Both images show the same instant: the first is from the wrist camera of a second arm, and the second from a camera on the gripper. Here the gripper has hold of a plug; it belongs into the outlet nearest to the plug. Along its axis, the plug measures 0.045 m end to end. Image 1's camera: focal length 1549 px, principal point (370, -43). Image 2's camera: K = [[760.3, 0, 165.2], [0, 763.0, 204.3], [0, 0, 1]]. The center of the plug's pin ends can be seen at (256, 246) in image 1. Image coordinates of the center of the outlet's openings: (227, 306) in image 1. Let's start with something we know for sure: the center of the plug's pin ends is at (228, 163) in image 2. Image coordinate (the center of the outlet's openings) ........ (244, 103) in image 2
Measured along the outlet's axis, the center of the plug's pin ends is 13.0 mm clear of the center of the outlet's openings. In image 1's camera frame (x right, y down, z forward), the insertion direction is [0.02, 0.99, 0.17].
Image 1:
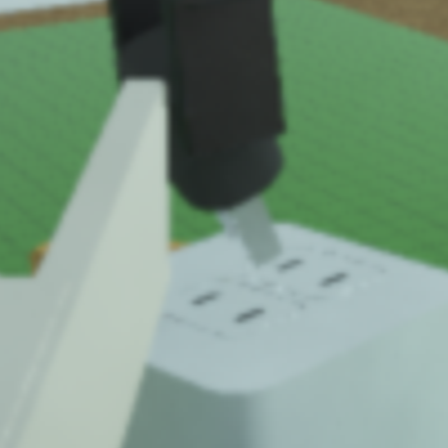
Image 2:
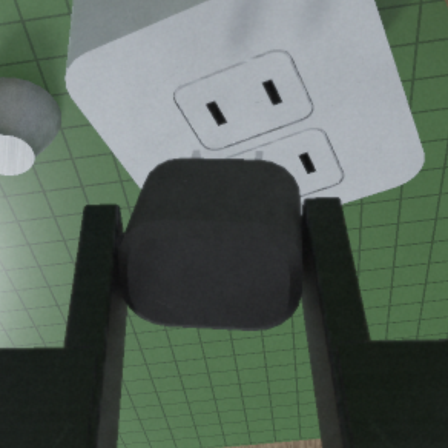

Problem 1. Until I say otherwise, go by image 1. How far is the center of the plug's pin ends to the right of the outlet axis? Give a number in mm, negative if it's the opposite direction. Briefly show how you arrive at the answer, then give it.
Tip at (256, 246), outlet at (227, 306)
Gap along the axis ≈ 13.0 mm
Pushed straight in, it lands at (258, 310)
Its miss has a component of 31.0 px to the right
Scale that way ≈ 5.18 px/mm
Offset = 31.0 / 5.18 = 6.0 mm
Answer: 6.0

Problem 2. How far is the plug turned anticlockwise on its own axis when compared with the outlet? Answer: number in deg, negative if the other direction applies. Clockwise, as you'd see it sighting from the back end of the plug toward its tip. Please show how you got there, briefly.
Across its tip, its midline runs from (241, 254) to (270, 238)
Matched to the outlet, that would run from (245, 256) to (266, 235)
So it's rolled about 22° clockwise
Answer: -22

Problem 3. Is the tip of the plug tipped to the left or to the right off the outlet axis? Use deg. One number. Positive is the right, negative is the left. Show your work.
Tip at (256, 246)
20 mm back along its center line: (221, 163)
If it were straight, that would be at (252, 145)
The difference has a component of 32.0 px to the left
At about 5.35 px/mm, that's 32.0 / 5.35 = 6.0 mm
Its back end leans asin(6.0 / 20) = 17° that way, so its tip points to the right
Answer: 17

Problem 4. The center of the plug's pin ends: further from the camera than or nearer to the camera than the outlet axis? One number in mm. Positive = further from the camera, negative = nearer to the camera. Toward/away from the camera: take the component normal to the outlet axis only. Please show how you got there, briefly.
Image 1: tip at (256, 246), outlet at (227, 306)
Image 2: tip at (228, 163), outlet at (244, 103)
Let g be the gap along the axis, d the offset away from image 1's camera, and s the offset to the right in image 1
s ≈ 6.0 mm
In image 1 it looks 11.0 mm out along the axis: 0.93 g + 0.38 d = 11.0
In image 2 it looks -4.9 mm across the axis (right is positive): 0.89 d - 0.45 s = -4.9
Solving: g = 12.8 mm, d = -2.5 mm
Answer: -2.5

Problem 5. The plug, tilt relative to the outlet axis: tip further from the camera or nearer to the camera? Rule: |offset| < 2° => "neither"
Further

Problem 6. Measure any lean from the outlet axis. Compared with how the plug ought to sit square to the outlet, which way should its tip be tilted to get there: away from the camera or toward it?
Toward it

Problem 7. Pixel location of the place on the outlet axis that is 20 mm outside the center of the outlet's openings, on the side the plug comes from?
(223, 208)

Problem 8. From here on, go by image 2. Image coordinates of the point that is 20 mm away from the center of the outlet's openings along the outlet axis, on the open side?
(253, 171)

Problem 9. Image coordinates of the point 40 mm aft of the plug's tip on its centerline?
(210, 265)

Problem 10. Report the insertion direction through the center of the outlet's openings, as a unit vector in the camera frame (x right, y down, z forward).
[-0.02, -0.75, 0.66]

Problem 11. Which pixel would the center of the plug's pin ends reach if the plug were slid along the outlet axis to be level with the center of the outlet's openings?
(223, 121)

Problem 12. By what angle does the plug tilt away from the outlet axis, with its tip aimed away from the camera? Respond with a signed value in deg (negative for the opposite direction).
23
